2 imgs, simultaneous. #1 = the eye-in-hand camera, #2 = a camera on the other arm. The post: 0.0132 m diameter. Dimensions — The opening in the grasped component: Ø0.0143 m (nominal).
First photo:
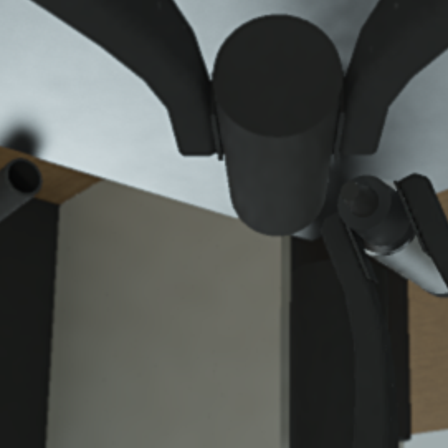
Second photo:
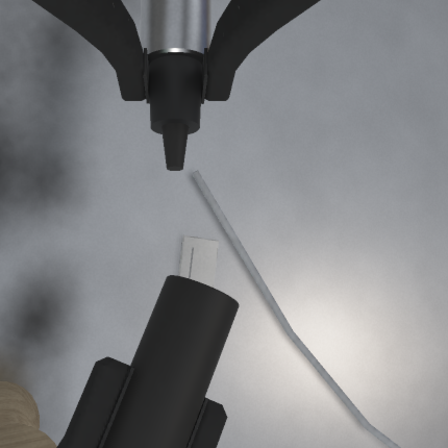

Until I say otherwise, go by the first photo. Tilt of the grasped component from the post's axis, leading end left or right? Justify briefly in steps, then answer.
Leading end at [277, 190]
30 mm back along its center line: [277, 123]
If it were straight, that would be at [204, 142]
The difference has a component of 67.8 px right
At about 6.2 px/mm, that's 67.8 / 6.2 = 10.9 mm
Its tail end leans asin(10.9 / 30) = 21° that way, so its leading end points left
Final answer: left

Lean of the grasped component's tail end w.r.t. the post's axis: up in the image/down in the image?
up

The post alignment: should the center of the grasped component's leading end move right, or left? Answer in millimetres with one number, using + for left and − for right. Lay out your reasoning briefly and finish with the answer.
Leading end at [277, 190], post at [349, 191]
Gap along the axis ≈ 29.2 mm
Pushed straight on, it lands at [329, 223]
Its miss has a component of 20.3 px left
Scale that way ≈ 4.68 px/mm
Offset = 20.3 / 4.68 = 4.3 mm
Final answer: -4.3

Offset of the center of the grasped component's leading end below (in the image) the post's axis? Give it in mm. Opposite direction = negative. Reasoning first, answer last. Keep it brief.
Leading end at [277, 190], post at [349, 191]
Gap along the axis ≈ 29.2 mm
Pushed straight on, it lands at [329, 223]
Its miss has a component of 30.5 px down in the image
Scale that way ≈ 4.81 px/mm
Offset = 30.5 / 4.81 = 6.3 mm
Final answer: 6.3

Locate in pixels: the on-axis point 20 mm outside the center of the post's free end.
[317, 165]

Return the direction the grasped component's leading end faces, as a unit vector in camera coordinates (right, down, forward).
[0.03, 0.15, 0.99]

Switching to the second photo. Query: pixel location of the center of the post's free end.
[174, 168]

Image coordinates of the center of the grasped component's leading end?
[203, 290]

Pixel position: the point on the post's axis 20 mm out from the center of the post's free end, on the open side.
[174, 252]

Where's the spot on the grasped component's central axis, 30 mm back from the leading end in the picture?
[151, 421]

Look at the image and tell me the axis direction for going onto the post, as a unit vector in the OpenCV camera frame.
[0.01, -0.98, 0.18]

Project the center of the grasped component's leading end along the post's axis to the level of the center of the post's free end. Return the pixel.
[202, 163]
